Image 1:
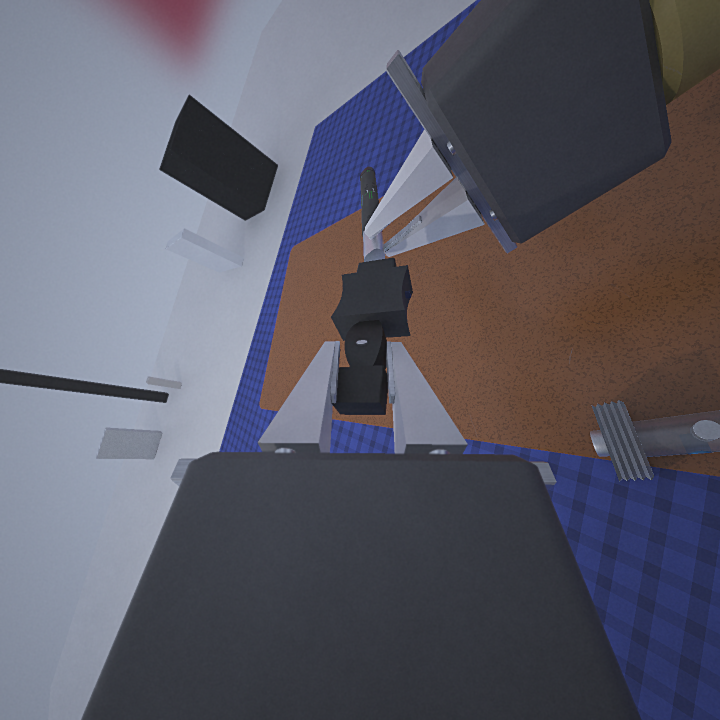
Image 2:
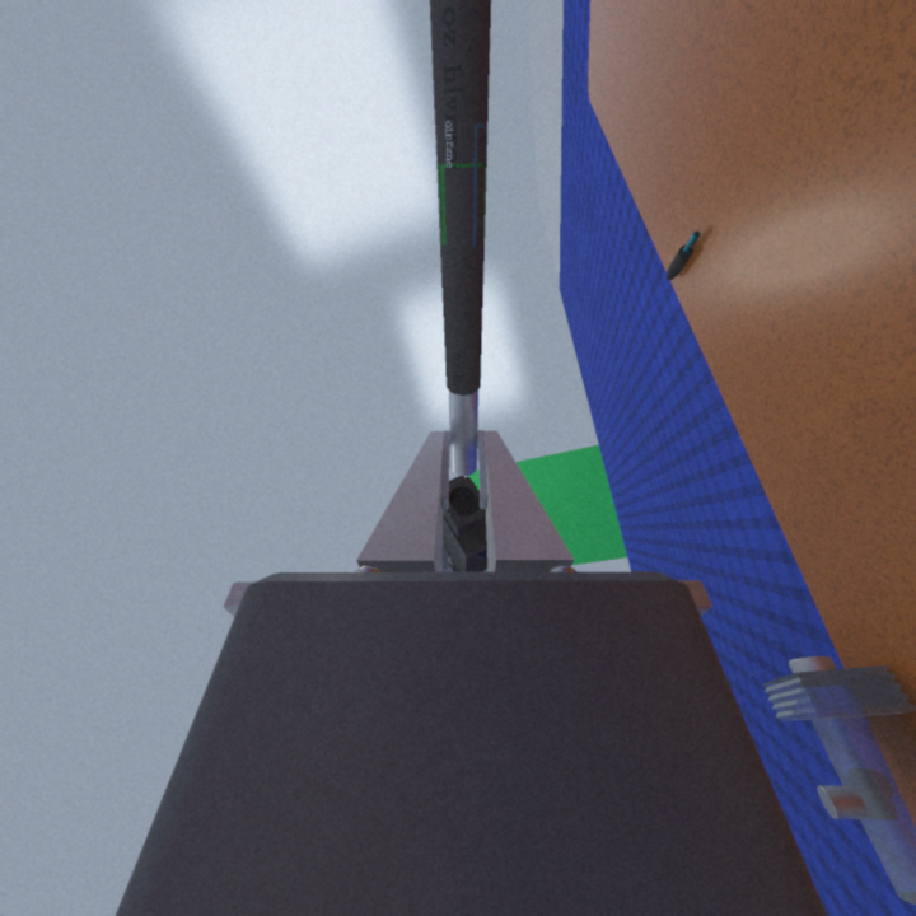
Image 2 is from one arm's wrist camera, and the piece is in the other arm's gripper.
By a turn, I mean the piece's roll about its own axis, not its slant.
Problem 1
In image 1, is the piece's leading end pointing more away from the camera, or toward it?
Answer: Away

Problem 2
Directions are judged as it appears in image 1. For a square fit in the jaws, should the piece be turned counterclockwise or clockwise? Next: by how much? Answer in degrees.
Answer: 16° clockwise

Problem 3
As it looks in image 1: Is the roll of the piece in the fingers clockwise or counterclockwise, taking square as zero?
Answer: Counterclockwise

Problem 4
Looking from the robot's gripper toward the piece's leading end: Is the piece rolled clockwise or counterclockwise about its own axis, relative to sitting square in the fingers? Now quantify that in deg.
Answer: 16° counterclockwise
